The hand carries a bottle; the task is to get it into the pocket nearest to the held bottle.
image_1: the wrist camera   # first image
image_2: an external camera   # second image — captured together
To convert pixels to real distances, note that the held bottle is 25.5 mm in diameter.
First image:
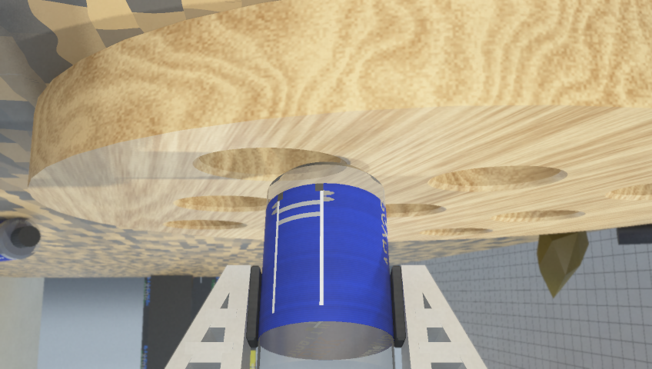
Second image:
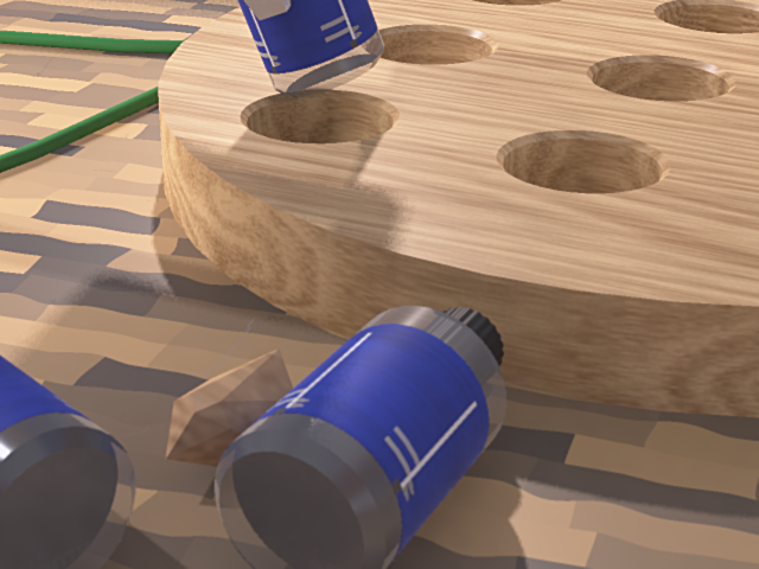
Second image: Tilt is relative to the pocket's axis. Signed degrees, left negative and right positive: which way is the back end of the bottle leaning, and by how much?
-20°
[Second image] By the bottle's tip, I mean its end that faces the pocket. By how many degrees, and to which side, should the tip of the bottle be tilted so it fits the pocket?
20° to the left
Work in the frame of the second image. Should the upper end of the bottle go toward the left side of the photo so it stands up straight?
No
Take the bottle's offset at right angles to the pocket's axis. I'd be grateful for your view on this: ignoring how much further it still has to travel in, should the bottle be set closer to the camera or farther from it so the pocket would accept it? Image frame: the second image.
closer
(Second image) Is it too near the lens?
No
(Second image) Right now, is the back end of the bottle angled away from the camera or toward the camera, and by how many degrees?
Away from the camera, 3 degrees
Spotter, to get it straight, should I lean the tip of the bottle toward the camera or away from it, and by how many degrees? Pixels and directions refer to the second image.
Away from the camera, 3°
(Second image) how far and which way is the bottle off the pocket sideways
2.6 mm right
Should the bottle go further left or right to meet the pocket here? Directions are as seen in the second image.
left
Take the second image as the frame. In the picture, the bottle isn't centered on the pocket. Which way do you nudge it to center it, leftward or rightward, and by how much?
Leftward, 2.6 mm
